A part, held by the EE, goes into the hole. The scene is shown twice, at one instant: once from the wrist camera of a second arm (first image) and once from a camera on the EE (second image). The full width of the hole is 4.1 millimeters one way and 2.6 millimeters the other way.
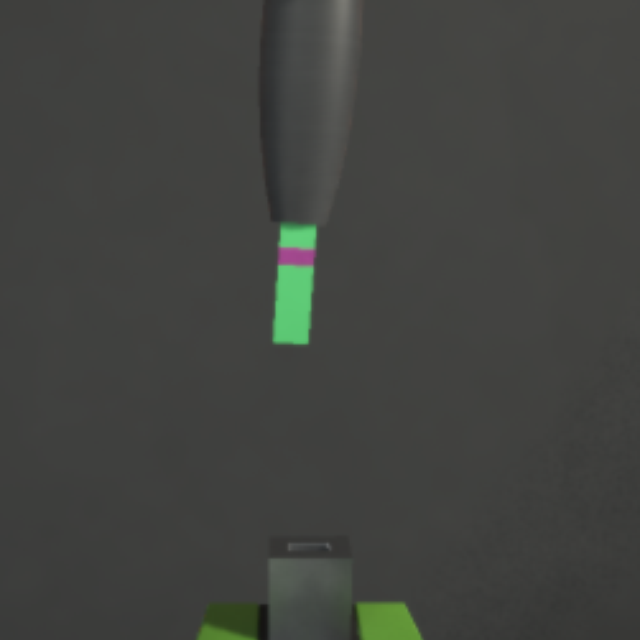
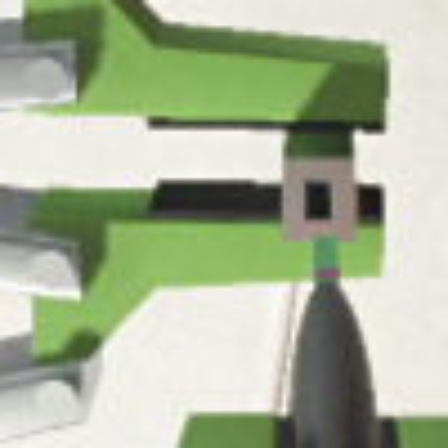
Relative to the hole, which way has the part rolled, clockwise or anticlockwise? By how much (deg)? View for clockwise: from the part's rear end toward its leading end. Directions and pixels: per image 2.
Unclear from this view: probably between 14° clockwise and 16° anticlockwise. A closer look or another angle would help.
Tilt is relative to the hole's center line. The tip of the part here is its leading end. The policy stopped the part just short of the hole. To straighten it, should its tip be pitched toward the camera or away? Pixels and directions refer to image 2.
Its tip should be pitched away from the camera.
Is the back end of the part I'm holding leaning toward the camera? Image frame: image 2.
No.
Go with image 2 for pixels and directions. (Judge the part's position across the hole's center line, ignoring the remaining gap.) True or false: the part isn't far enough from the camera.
True
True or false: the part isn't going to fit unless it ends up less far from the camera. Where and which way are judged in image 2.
False
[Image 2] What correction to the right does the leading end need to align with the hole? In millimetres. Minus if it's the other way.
-0.3
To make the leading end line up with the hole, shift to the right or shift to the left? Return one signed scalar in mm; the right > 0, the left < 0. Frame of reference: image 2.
-0.3
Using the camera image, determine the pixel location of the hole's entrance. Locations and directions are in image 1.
(309, 546)
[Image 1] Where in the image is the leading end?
(290, 342)
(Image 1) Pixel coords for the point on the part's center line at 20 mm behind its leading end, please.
(303, 150)
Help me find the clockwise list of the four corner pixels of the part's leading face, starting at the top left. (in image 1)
(273, 339), (307, 341), (308, 344), (273, 342)
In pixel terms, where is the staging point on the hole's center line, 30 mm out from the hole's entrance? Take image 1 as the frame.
(311, 269)
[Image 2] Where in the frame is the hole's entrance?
(319, 200)
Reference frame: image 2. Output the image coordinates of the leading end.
(324, 252)
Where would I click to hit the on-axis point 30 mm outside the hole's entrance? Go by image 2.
(324, 305)
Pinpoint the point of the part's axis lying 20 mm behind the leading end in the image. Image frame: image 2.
(329, 350)
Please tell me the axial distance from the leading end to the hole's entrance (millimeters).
22.4
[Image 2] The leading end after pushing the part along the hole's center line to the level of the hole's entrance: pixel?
(320, 180)
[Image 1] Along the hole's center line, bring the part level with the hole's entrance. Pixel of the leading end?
(289, 546)
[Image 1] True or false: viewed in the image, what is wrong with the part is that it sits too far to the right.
False
